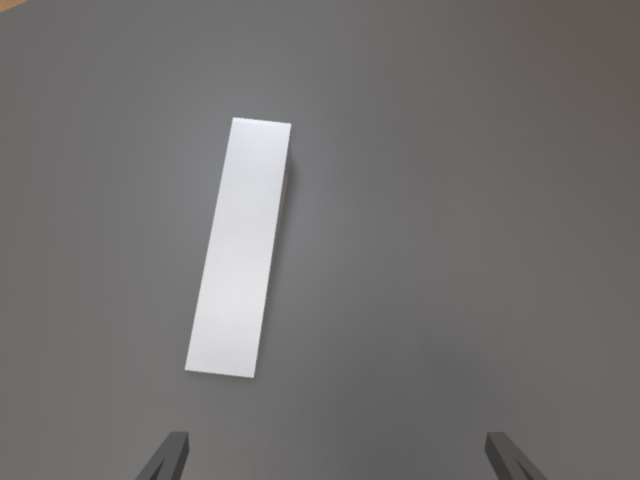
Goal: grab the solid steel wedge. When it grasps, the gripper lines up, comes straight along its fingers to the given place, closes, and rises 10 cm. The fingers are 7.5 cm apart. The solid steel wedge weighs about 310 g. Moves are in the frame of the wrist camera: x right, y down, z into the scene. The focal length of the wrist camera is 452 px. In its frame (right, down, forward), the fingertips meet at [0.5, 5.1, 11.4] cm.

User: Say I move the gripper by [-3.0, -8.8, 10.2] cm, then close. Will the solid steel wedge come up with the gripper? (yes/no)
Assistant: yes

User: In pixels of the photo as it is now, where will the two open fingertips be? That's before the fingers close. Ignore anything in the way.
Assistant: [188, 159] and [345, 163]

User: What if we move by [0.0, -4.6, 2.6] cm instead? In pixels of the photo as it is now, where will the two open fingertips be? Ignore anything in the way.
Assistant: [213, 252] and [455, 256]
